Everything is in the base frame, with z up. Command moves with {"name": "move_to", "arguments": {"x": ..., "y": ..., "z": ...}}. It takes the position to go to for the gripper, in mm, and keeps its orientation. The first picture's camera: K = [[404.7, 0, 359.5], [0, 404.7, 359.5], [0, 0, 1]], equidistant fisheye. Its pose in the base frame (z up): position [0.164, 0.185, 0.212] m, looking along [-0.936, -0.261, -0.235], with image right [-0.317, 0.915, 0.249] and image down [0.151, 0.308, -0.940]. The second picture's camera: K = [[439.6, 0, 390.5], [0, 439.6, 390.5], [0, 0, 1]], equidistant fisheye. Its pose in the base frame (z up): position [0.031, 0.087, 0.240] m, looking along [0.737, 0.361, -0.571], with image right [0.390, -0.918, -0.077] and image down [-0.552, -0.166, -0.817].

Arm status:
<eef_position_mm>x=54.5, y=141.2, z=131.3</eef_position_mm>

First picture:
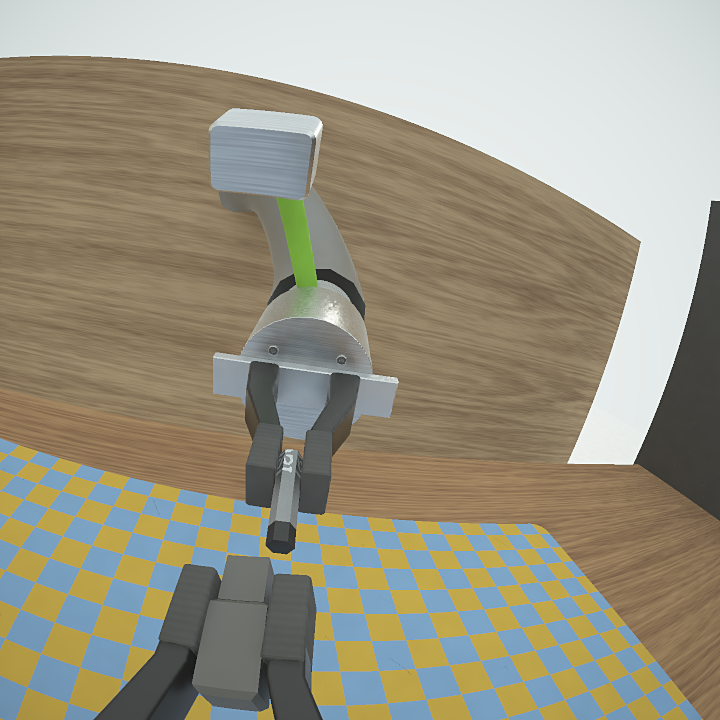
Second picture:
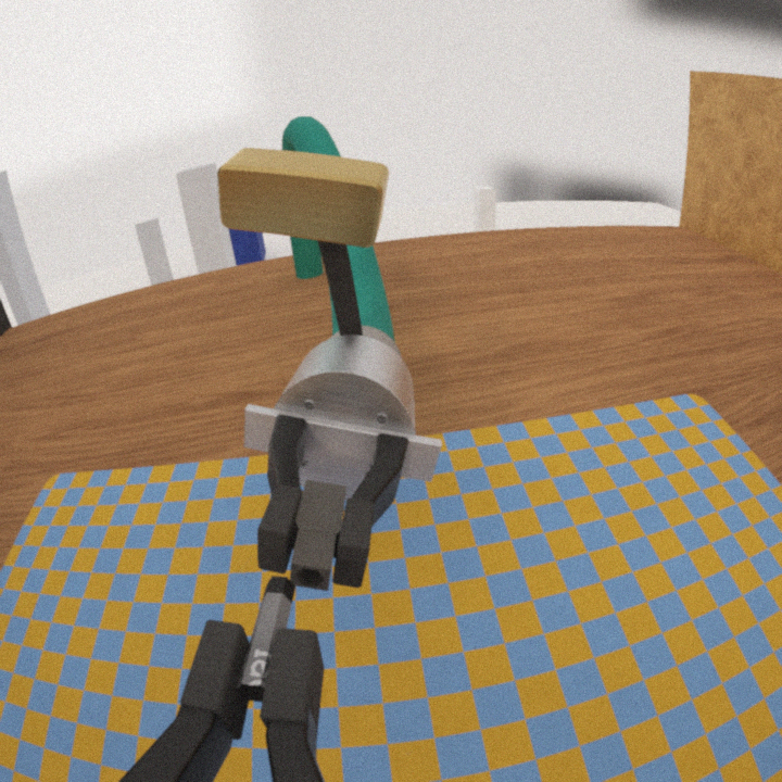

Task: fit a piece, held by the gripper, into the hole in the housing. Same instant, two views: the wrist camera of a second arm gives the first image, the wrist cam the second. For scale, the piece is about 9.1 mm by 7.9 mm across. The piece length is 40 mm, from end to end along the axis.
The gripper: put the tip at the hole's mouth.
{"name": "move_to", "arguments": {"x": 62.9, "y": 136.9, "z": 126.4}}

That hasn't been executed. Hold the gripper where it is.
{"name": "move_to", "arguments": {"x": 54.5, "y": 141.2, "z": 131.3}}
